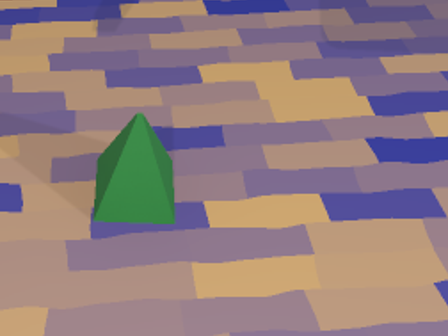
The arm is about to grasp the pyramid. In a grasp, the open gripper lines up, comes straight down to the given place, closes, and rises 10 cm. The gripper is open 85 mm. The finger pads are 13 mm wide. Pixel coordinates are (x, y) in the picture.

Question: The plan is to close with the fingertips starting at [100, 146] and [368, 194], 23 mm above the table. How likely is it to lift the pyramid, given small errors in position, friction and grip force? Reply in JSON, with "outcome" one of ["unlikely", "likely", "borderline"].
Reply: {"outcome": "likely"}
